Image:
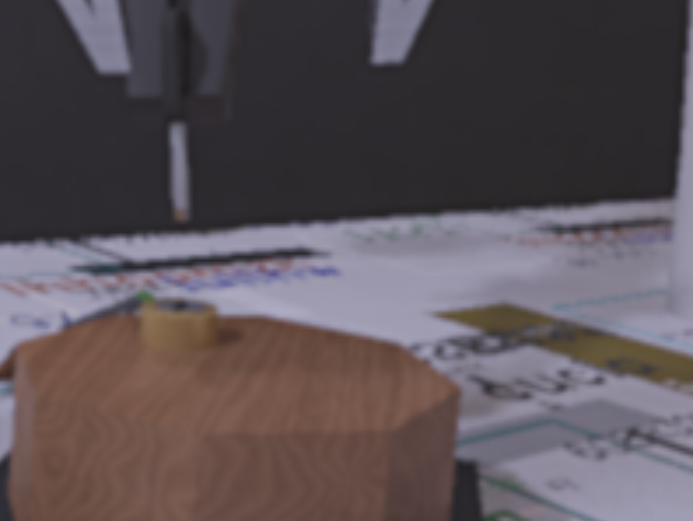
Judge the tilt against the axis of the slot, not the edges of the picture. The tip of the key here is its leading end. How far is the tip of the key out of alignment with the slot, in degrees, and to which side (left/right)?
6 degrees, right
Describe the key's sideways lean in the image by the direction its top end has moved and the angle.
Left, 6°
